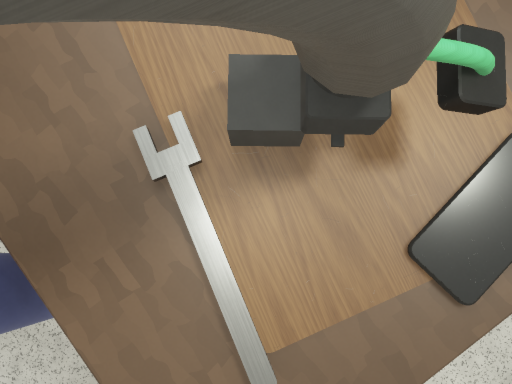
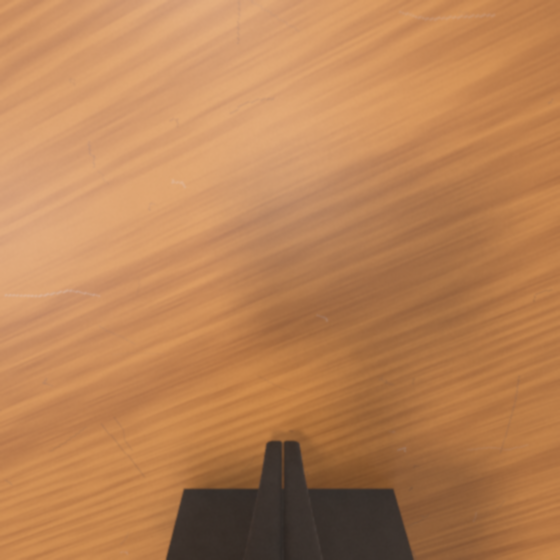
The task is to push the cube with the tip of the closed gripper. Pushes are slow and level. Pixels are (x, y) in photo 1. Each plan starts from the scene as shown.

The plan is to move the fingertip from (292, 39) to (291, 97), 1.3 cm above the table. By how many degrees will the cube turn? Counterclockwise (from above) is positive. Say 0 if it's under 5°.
-22

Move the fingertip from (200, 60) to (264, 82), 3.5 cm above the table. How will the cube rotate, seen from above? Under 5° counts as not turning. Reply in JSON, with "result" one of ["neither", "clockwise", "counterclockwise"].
{"result": "clockwise"}

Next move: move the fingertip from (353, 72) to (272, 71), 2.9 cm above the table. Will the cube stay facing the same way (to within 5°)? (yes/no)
no

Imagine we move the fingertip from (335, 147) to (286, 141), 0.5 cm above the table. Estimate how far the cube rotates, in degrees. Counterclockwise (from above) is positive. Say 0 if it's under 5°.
-17

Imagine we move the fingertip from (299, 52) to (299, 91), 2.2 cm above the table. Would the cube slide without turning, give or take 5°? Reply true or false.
false

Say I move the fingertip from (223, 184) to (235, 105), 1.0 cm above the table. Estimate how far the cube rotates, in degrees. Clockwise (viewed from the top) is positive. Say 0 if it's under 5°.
39

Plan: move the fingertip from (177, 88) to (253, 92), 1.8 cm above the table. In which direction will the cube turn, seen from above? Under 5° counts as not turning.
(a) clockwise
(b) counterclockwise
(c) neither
a

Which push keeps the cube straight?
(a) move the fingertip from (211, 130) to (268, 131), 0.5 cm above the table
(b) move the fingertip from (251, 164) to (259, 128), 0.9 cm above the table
(b)
